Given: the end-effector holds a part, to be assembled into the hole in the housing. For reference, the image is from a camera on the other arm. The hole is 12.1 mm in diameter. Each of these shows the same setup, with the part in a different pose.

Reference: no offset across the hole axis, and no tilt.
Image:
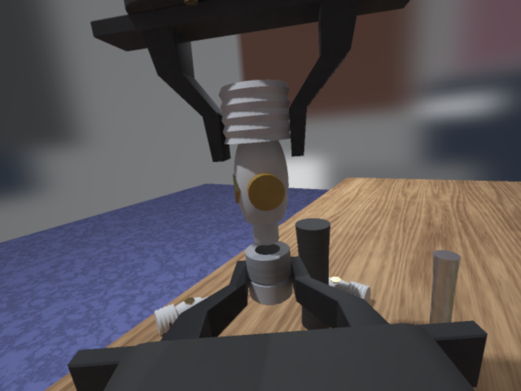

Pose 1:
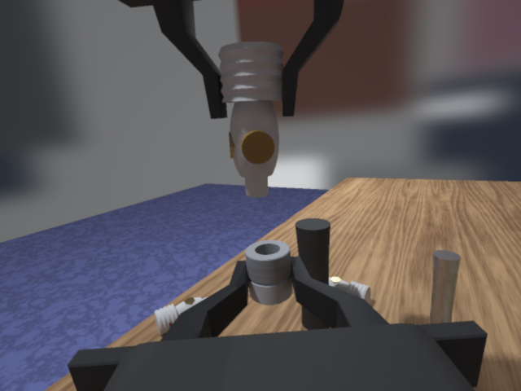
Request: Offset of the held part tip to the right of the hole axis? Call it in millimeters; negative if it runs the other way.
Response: -2.8

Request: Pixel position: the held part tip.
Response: (257, 194)

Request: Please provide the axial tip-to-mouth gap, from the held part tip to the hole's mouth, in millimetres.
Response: 22.6 mm

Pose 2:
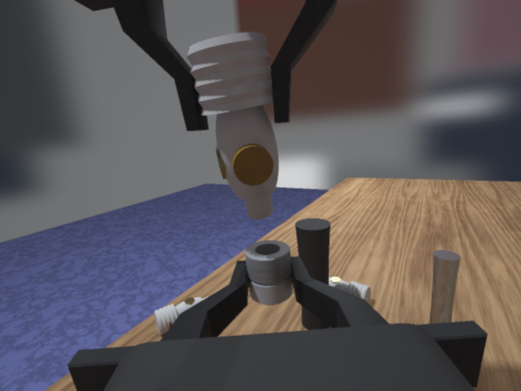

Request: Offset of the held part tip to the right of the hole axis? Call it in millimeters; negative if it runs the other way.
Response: -1.7

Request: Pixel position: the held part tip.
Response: (260, 213)

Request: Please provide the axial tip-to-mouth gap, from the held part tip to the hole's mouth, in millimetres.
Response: 18.8 mm

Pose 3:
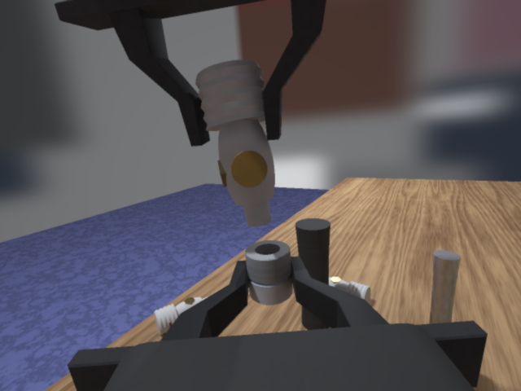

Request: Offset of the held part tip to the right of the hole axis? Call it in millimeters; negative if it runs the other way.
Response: -2.6

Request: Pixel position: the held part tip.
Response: (259, 222)

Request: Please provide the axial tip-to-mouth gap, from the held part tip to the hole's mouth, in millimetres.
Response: 12.7 mm

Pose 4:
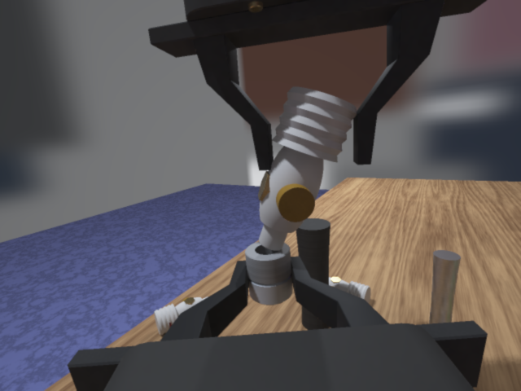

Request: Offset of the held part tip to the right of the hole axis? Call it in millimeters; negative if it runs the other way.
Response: +1.5

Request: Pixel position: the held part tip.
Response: (270, 244)

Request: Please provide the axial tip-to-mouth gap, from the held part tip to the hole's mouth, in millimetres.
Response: 2.5 mm

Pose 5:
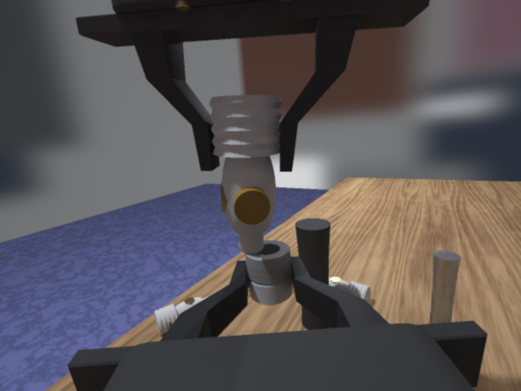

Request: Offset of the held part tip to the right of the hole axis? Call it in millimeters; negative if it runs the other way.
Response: -7.5

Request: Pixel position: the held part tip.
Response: (251, 247)

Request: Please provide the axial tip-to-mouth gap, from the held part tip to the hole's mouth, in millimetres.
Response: 0.7 mm

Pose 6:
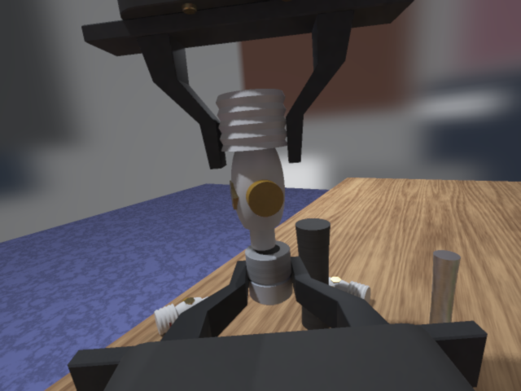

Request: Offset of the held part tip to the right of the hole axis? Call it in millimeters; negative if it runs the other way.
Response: -1.7

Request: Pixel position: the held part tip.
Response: (263, 245)

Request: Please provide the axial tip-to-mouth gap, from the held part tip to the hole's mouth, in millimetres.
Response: 1.7 mm
